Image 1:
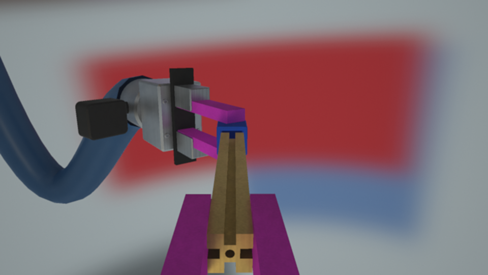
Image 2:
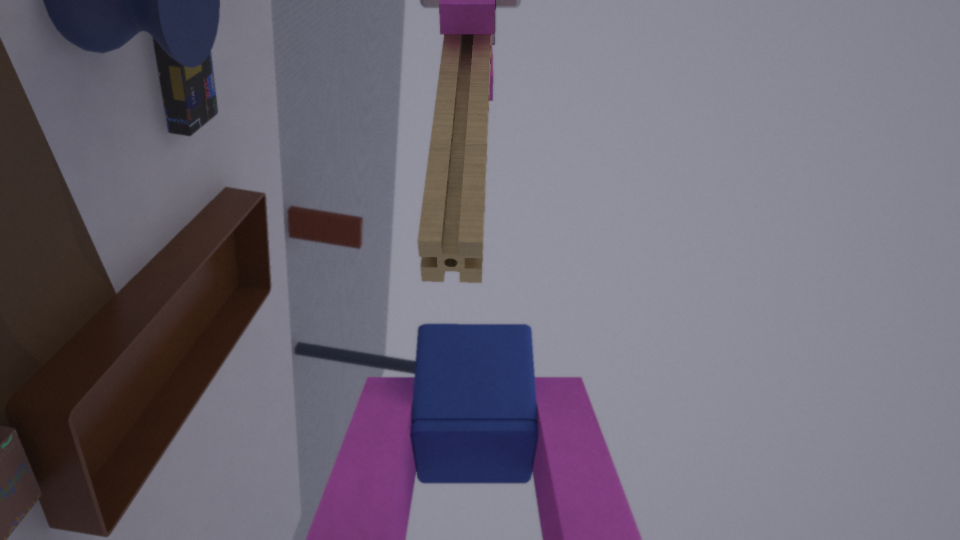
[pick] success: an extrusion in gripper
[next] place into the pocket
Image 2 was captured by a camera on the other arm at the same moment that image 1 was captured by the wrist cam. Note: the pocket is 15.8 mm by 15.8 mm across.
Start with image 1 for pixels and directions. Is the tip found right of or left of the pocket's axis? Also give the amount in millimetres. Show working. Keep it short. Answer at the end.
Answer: Tip at (232, 143), pocket at (232, 141)
Gap along the axis ≈ 25.8 mm
Pushed straight in, it lands at (232, 133)
Its miss has a component of 0.2 px right
Scale that way ≈ 1.34 px/mm
Offset = 0.2 / 1.34 = 0.1 mm
Answer: Right, 0.1 mm
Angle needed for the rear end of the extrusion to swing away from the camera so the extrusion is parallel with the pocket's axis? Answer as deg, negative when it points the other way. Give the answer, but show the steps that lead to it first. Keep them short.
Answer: Tip at (232, 143)
50 mm back along its center line: (231, 173)
If it were straight, that would be at (232, 170)
The difference has a component of 3.2 px farther from the camera
At about 1.81 px/mm, that's 3.2 / 1.81 = 1.8 mm
Its rear end leans asin(1.8 / 50) = 2° that way, so its tip points closer to the camera
Answer: -2
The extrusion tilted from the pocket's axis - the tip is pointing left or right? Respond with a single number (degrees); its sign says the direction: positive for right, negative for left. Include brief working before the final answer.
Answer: Tip at (232, 143)
50 mm back along its center line: (231, 173)
If it were straight, that would be at (232, 170)
The difference has a component of 1.0 px left
At about 1.93 px/mm, that's 1.0 / 1.93 = 0.5 mm
Its rear end leans asin(0.5 / 50) = 1° that way, so its tip points right
Answer: 1
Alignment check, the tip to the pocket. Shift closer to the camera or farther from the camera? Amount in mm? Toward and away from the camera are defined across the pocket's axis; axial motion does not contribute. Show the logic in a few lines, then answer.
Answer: Image 1: tip at (232, 143), pocket at (232, 141)
Image 2: tip at (450, 262), pocket at (474, 353)
Let g be the gap along the axis, d the offset away from image 1's camera, and s the offset to the right in image 1
s ≈ 0.1 mm
In image 1 it looks 1.5 mm out along the axis: 0.27 g + 0.96 d = 1.5
In image 2 it looks 21.7 mm out along the axis: 0.84 g - 0.01 d - 0.54 s = 21.7
Solving: g = 25.8 mm, d = -5.7 mm
Answer: Farther, 5.7 mm
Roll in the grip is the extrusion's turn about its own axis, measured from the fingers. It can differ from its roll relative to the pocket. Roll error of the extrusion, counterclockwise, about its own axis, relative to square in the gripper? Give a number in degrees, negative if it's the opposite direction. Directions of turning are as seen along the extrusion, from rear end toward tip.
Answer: 0
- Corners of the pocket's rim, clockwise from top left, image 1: (221, 131), (242, 130), (242, 151), (221, 151)
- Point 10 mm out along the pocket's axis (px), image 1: (232, 145)
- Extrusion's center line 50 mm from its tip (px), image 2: (461, 131)
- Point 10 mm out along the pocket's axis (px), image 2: (474, 315)
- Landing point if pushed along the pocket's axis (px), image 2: (447, 353)
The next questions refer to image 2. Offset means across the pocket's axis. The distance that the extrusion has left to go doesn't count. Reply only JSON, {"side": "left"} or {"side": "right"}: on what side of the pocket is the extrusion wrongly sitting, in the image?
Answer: {"side": "left"}
